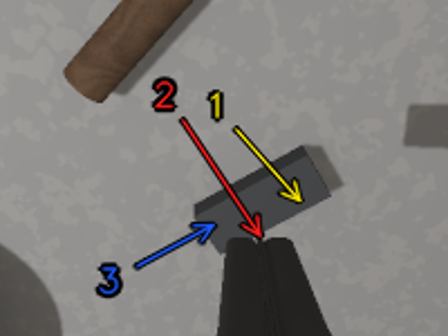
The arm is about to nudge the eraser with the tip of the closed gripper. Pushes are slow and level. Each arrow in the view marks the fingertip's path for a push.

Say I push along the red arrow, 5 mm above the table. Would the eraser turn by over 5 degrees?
Yes.
